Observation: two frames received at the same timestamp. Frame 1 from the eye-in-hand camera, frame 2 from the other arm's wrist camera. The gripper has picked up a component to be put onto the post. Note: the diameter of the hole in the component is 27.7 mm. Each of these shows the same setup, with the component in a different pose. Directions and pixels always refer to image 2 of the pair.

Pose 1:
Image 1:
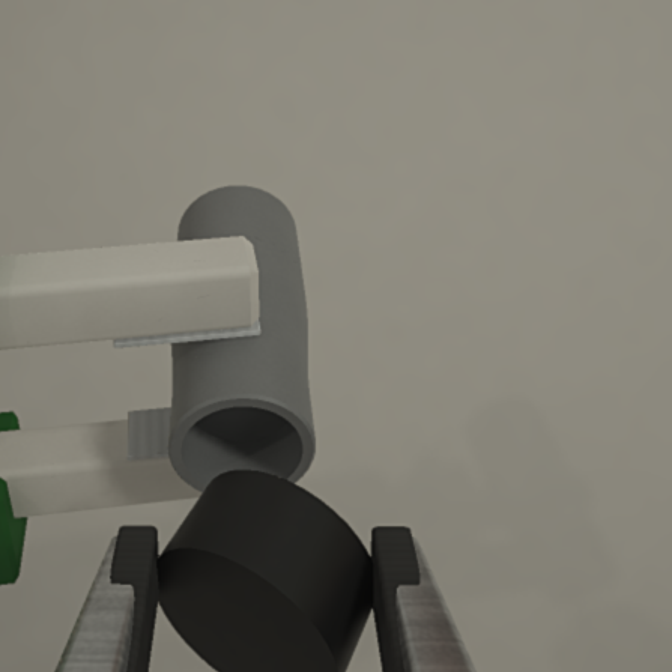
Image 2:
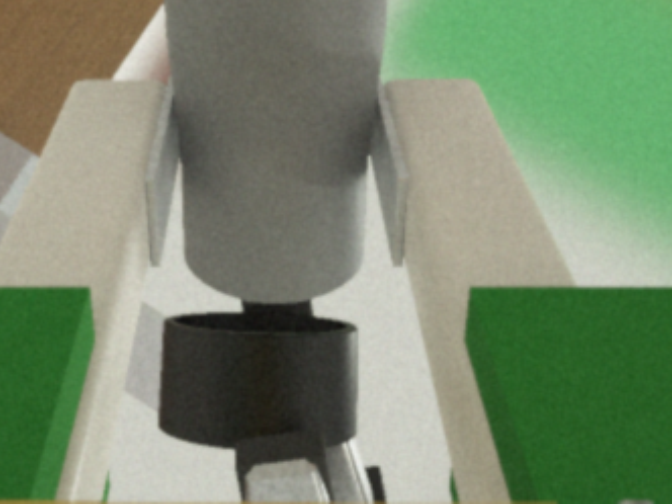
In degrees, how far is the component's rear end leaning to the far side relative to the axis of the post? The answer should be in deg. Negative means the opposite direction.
-30
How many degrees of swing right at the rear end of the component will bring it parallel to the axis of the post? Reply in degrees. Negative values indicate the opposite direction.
1

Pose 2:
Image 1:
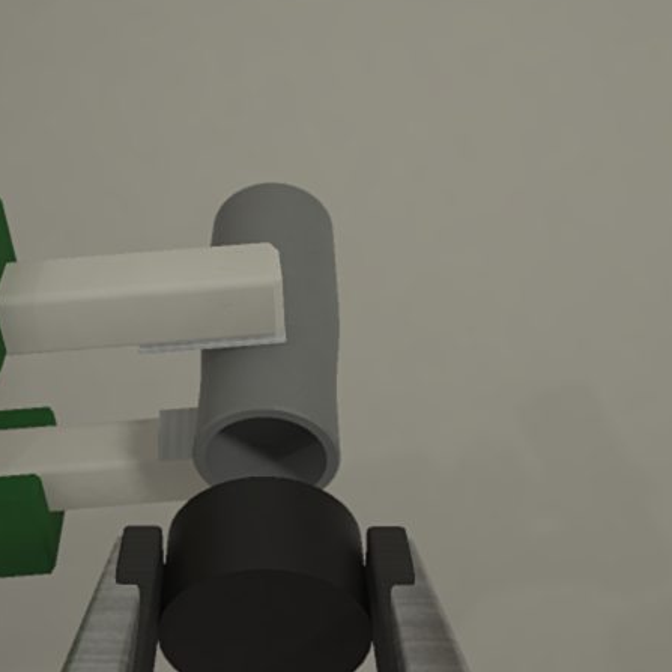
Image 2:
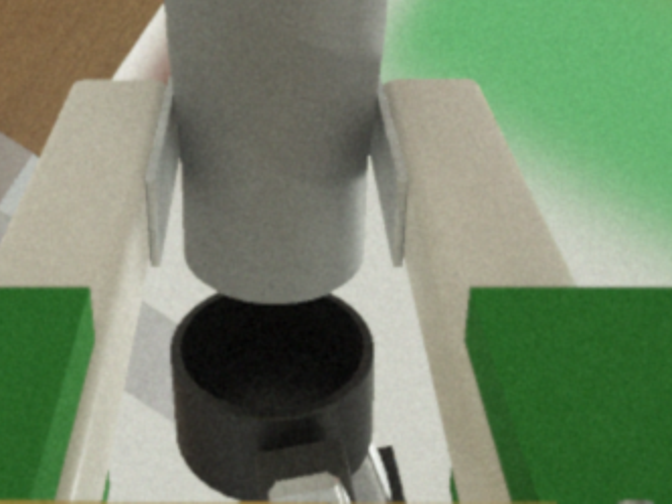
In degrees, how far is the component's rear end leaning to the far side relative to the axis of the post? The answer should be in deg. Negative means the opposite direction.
2
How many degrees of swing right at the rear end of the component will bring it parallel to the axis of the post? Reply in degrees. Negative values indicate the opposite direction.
-2

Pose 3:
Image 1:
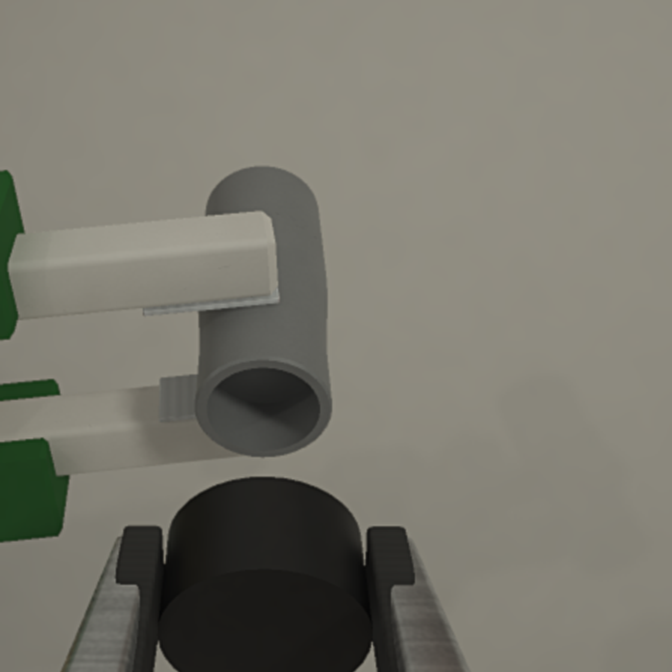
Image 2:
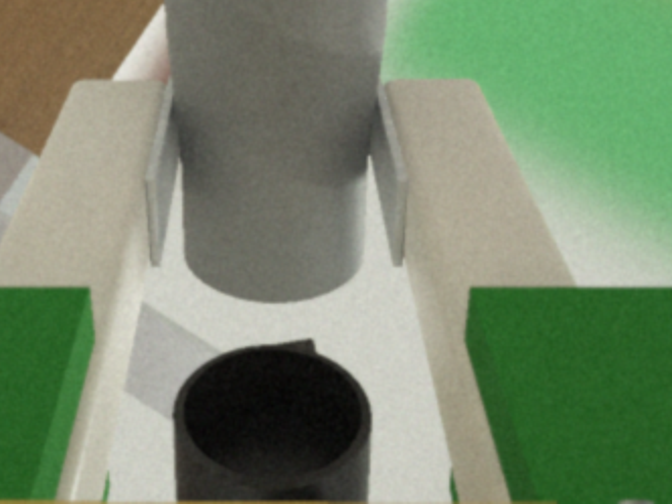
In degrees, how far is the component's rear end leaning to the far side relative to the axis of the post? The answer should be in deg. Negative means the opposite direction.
0
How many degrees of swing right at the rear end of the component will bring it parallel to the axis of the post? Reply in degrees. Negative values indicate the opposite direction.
0
